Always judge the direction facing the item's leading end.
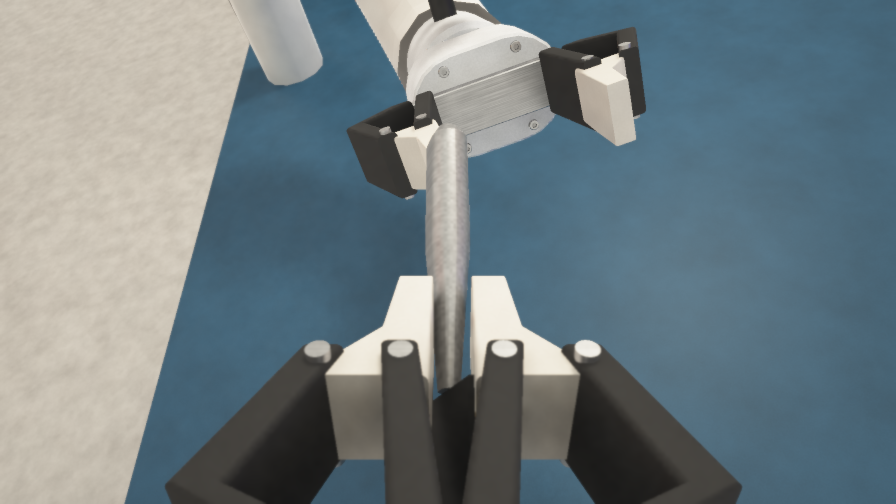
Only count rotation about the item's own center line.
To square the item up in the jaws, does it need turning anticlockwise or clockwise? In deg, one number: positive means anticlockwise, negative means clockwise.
-19

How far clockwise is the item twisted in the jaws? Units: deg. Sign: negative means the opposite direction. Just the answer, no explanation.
-19

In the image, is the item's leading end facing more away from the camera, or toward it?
away
